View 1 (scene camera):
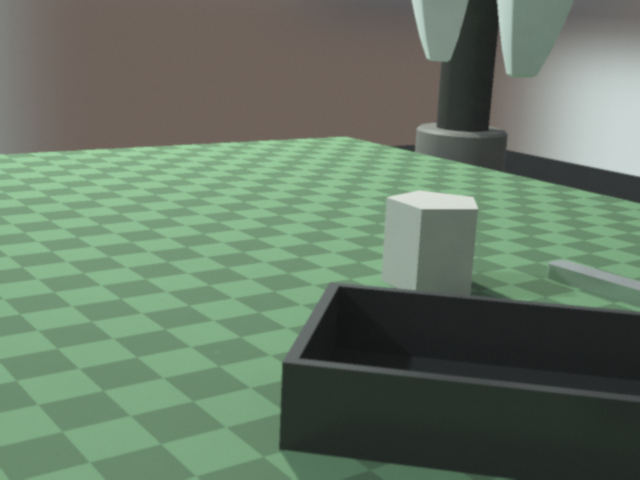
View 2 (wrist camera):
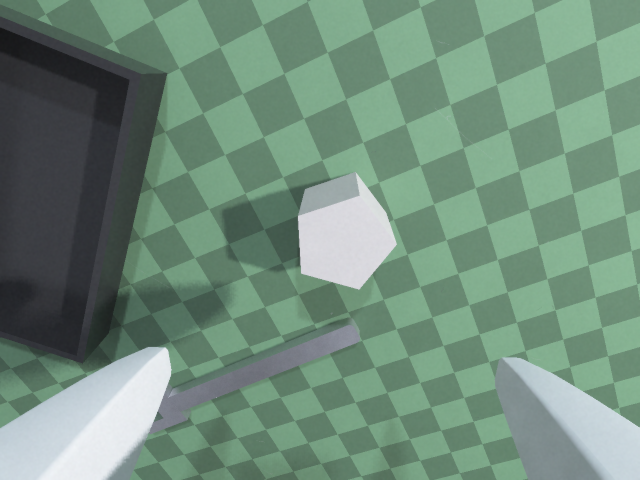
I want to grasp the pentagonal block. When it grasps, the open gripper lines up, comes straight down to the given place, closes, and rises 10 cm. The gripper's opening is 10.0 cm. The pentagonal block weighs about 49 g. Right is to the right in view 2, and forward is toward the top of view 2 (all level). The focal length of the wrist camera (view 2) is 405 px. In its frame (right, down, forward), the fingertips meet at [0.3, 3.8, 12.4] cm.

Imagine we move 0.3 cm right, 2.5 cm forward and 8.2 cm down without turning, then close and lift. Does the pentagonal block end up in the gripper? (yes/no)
yes

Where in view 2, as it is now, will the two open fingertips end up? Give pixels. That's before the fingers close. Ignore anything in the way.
[234, 202] and [448, 206]

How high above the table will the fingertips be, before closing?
2.3 cm
